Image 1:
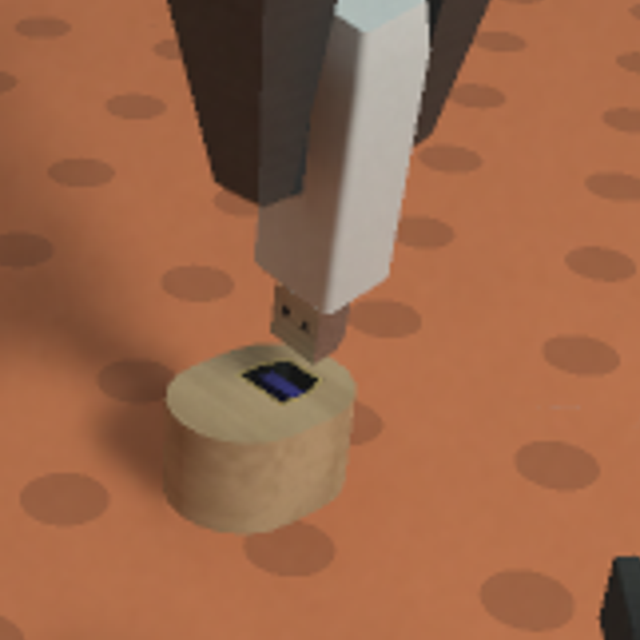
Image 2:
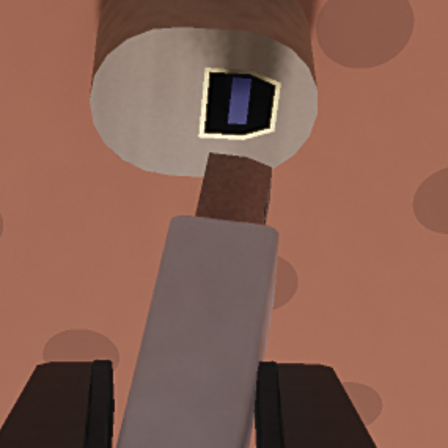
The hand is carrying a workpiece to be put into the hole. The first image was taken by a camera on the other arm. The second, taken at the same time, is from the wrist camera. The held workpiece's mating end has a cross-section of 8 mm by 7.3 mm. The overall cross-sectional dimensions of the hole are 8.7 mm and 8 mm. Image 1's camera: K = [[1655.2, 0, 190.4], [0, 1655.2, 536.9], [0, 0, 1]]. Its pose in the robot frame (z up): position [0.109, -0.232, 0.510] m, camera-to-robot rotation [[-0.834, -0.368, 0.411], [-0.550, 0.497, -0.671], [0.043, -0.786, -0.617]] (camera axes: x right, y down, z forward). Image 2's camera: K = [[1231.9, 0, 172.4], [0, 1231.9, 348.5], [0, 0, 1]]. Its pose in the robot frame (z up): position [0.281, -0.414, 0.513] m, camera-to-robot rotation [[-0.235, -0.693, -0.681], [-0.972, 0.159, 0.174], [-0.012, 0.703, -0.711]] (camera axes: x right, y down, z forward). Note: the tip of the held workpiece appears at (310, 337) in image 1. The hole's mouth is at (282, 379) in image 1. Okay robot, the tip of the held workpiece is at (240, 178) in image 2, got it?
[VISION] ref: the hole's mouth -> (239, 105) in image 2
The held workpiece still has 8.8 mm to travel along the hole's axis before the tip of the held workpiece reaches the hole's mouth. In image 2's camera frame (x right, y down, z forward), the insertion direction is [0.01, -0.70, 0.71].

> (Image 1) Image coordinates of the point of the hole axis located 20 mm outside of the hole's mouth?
(294, 248)

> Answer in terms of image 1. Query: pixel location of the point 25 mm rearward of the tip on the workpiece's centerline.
(331, 190)

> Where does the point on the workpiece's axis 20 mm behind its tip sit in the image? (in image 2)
(212, 314)

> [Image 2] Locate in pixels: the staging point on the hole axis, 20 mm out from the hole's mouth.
(244, 209)

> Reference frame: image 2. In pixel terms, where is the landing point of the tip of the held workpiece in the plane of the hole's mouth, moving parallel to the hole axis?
(238, 135)

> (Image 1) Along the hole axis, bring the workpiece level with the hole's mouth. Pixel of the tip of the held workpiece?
(305, 393)

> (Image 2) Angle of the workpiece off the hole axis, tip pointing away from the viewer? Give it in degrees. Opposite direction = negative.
-10

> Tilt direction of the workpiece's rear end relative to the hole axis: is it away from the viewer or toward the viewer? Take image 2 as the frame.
Away

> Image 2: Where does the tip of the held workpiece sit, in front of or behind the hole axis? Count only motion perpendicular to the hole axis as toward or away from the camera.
Behind

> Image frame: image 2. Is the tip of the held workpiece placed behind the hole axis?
Yes

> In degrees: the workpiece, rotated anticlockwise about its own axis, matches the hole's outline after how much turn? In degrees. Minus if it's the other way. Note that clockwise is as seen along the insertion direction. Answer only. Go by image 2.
-4

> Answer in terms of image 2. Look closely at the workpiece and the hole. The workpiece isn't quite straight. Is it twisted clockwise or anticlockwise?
anticlockwise

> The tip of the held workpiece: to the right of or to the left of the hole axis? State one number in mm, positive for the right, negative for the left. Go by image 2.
-0.3

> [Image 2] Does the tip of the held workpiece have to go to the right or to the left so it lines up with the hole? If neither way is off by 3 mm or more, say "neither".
neither

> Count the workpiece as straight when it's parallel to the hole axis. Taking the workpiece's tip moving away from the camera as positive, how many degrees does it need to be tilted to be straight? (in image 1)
-14°
